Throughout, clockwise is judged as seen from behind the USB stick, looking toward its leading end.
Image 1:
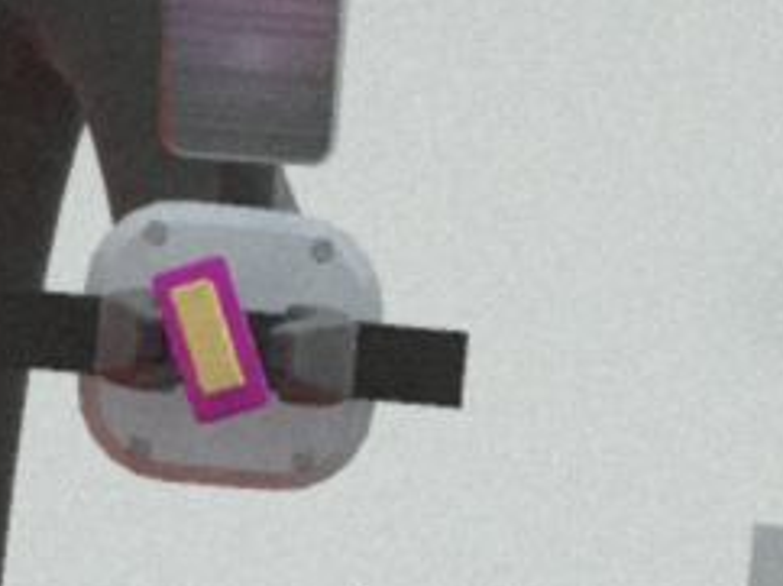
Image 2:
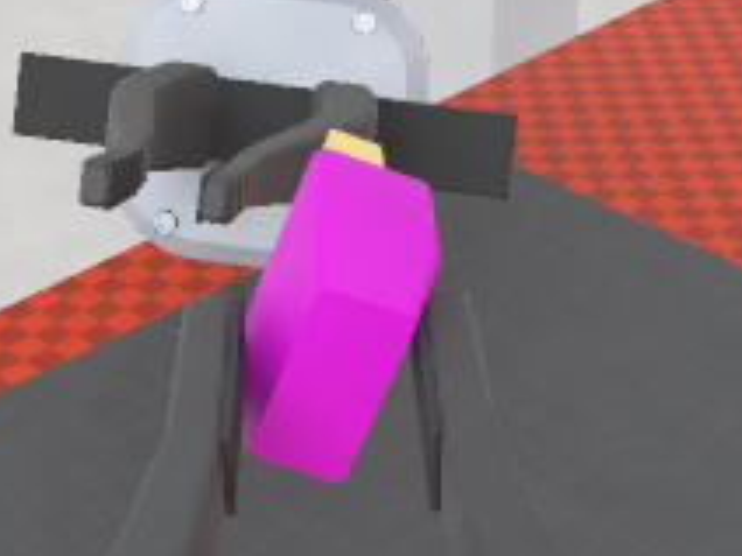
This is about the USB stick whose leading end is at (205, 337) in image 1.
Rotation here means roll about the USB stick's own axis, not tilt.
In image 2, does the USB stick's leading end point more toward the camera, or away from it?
Away
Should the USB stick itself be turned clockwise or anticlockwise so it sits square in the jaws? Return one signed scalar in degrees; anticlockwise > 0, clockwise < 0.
23
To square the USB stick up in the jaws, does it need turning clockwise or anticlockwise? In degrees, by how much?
23 degrees anticlockwise
